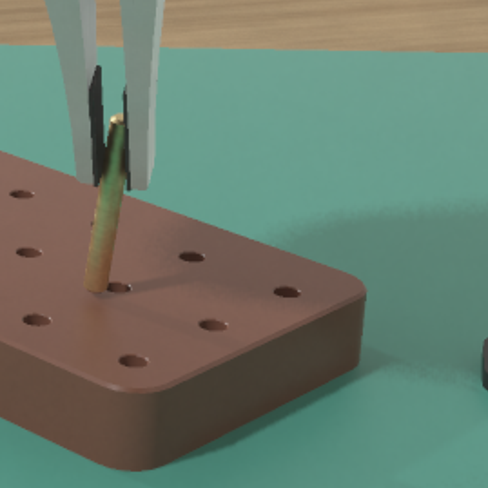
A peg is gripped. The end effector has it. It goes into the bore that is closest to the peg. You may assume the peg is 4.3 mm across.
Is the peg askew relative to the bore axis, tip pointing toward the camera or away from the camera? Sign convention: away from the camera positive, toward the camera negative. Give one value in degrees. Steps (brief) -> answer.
If it were straight, the peg would be seen about 67° from end-on
It's seen about 62° from end-on
Its back end leans 67 - 62 = 5° toward the camera, so its tip points away from the camera
So: 5

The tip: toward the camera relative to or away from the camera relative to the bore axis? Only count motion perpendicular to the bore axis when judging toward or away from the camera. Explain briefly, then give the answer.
Tip at (94, 289), bore at (117, 286)
Gap along the axis ≈ 1.3 mm
Pushed straight in, it lands at (94, 295)
Its miss has a component of 10.3 px toward the camera
Scale that way ≈ 2.24 px/mm
Offset = 10.3 / 2.24 = 4.6 mm
So: Toward

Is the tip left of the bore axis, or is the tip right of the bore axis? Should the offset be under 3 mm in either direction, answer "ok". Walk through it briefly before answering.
Tip at (94, 289), bore at (117, 286)
Gap along the axis ≈ 1.3 mm
Pushed straight in, it lands at (94, 295)
Its miss has a component of 22.3 px left
Scale that way ≈ 5.66 px/mm
Offset = 22.3 / 5.66 = 3.9 mm
So: Left

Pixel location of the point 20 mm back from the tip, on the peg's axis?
(111, 188)

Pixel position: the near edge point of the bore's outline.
(117, 292)

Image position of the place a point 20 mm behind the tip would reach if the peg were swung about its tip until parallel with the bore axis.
(101, 183)
